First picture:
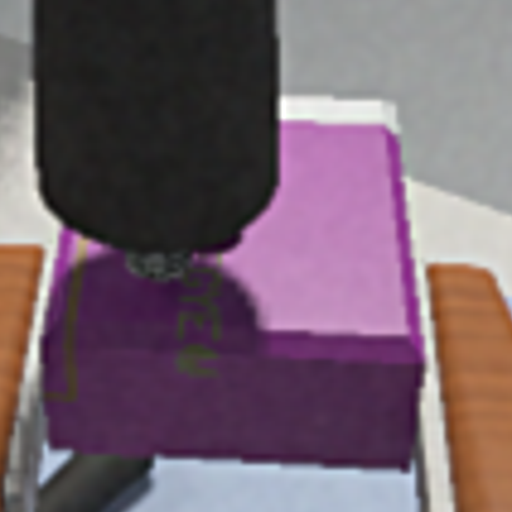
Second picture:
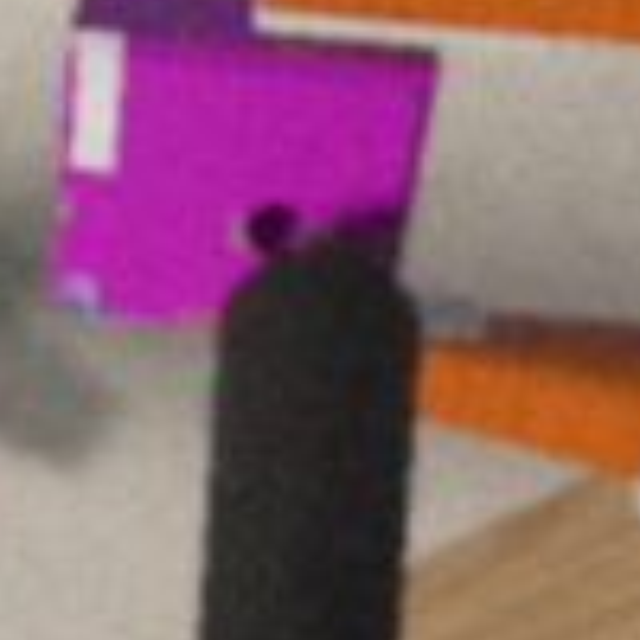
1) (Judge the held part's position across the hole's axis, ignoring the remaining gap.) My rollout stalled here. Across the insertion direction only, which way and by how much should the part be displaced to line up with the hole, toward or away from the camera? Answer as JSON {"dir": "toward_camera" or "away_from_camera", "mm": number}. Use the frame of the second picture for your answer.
{"dir": "toward_camera", "mm": 5}

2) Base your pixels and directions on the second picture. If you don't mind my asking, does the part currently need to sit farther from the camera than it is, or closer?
closer

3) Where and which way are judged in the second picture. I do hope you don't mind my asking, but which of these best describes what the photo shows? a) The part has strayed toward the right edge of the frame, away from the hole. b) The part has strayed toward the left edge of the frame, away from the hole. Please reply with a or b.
a

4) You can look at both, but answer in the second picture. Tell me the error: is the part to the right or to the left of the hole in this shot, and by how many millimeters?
To the right, 5 millimeters
